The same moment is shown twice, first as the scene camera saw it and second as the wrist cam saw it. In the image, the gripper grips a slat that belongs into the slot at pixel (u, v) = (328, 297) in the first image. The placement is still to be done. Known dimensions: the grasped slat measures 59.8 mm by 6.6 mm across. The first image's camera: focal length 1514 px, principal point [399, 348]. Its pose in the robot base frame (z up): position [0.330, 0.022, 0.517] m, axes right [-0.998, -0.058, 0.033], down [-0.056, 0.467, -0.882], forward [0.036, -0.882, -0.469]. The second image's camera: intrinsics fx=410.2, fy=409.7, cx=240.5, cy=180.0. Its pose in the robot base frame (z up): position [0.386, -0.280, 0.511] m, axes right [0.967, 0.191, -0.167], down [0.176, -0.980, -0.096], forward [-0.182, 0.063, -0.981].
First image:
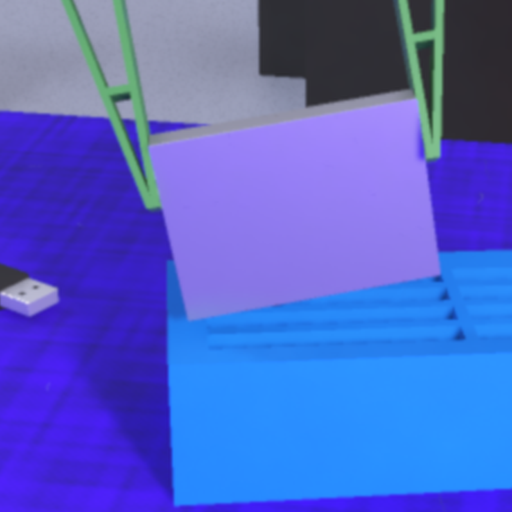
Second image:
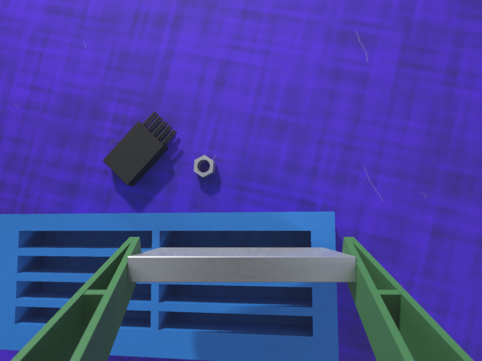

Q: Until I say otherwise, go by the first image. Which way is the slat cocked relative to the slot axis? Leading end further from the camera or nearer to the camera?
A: further

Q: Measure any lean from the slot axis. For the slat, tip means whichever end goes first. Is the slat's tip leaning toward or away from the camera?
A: It's leaning away from the camera.

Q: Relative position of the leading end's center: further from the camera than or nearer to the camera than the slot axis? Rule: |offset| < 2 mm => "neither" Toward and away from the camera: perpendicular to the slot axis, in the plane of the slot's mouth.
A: nearer

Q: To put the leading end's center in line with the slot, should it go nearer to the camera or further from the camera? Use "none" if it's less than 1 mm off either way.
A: further

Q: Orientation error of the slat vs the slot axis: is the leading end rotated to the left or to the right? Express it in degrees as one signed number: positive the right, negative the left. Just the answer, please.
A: 10

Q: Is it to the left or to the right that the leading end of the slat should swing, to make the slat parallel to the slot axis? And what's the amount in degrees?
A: left, 10°

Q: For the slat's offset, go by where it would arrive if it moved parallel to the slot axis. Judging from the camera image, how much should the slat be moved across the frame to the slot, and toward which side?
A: 3.4 mm toward the right

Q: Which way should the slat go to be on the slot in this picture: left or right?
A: right
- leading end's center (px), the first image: [313, 292]
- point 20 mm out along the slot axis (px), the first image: [328, 223]
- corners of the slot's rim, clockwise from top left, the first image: [204, 295], [445, 287], [450, 300], [205, 308]
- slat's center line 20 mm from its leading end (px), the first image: [300, 215]
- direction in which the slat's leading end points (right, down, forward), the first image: [0.13, 0.86, 0.49]
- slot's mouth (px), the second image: [233, 295]
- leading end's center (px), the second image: [241, 256]
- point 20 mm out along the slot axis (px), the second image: [222, 305]
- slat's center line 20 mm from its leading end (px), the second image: [241, 261]
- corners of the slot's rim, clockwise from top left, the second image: [158, 284], [311, 287], [312, 307], [158, 302]
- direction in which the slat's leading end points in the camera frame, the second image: [0.00, 0.11, 0.99]
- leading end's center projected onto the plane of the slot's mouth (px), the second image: [245, 254]
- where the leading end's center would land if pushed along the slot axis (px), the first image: [313, 327]
